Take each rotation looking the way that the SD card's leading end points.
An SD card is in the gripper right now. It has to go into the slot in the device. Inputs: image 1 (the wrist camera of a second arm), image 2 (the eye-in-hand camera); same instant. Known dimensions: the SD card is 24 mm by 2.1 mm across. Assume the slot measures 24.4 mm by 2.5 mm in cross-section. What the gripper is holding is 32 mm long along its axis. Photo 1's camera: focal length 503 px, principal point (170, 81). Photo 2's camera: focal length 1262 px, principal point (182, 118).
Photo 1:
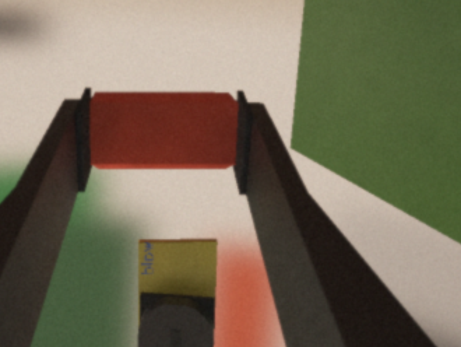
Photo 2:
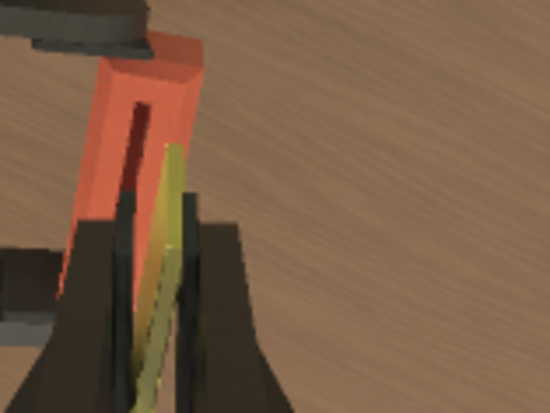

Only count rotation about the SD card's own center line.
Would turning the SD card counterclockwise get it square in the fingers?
Yes

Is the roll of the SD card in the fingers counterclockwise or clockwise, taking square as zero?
Clockwise
